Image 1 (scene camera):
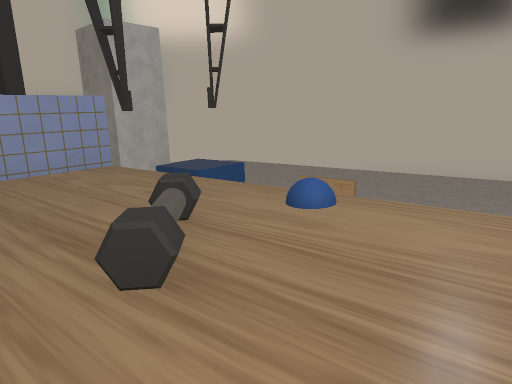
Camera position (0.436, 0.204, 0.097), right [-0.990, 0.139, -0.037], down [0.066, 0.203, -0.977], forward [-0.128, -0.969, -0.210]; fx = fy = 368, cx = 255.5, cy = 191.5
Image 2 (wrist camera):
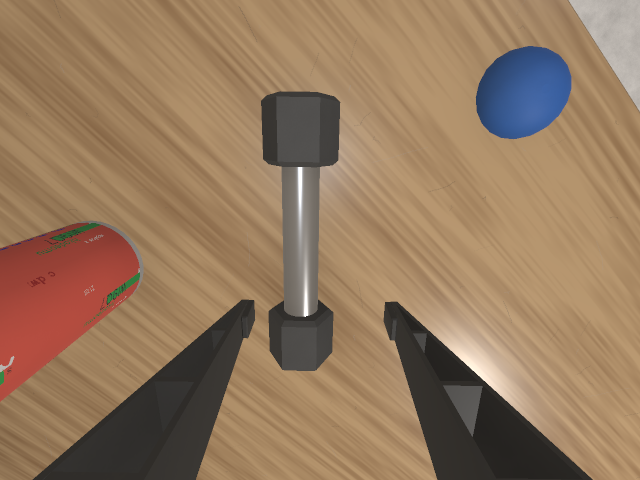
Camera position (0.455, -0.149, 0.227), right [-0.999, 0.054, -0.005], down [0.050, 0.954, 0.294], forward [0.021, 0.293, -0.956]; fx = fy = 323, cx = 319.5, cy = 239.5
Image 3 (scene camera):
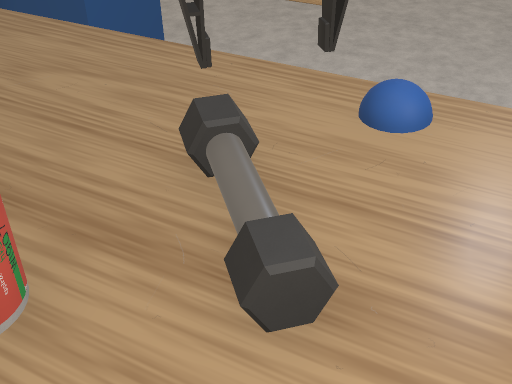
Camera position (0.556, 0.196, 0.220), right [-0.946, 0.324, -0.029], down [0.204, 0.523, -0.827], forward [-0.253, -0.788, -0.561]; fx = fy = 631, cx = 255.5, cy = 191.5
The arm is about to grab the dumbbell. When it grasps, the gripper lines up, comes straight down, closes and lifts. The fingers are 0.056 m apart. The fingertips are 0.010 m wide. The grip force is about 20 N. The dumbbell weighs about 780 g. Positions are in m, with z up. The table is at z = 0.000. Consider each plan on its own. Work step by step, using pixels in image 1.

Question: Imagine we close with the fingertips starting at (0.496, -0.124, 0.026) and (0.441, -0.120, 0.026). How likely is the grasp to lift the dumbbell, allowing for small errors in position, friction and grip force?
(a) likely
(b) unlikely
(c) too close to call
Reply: Open fingertips: (139, 199) and (203, 196)
Their height above the table: 0.026 m
Way in: clear.
The fingers overlap it by 0.007 m from their tips.
They meet a corner or a slope.
That's too steep for friction to hold.
Answer: b

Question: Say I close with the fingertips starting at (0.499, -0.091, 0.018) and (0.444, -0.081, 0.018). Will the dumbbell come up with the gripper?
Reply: Open fingertips: (130, 218) and (199, 217)
Their height above the table: 0.018 m
Way in: clear.
The fingers overlap it by 0.015 m from their tips.
Width at the pads: 0.024 m
Once gripped, the pads press on it about 5° from head-on.
Weight: about 780 g
Center of mass: (163, 215), 0.001 m horizontally from the middle of where it's gripped
The pads can hold that.
Answer: Yes

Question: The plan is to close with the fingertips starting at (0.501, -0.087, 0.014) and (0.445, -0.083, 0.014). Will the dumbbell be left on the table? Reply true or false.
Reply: Open fingertips: (127, 224) and (198, 220)
Their height above the table: 0.014 m
Way in: clear.
The fingers overlap it by 0.018 m from their tips.
Width at the pads: 0.023 m
Once gripped, the pads press on it head-on.
Weight: about 780 g
Center of mass: (163, 215), 0.000 m horizontally from the middle of where it's gripped
The pads can hold that.
Answer: false

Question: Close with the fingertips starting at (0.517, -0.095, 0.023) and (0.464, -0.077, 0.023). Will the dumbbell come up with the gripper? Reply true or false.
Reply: Open fingertips: (107, 212) and (172, 213)
Their height above the table: 0.023 m
Way in: a finger hits the dumbbell at (170, 207).
Answer: false

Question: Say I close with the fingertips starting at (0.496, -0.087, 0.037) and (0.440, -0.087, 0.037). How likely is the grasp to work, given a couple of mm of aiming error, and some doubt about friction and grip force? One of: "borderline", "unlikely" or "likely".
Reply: Open fingertips: (131, 196) and (203, 191)
Their height above the table: 0.037 m
Way in: clear.
Between the pads: nothing. They close 0.005 m short of it.
Answer: unlikely
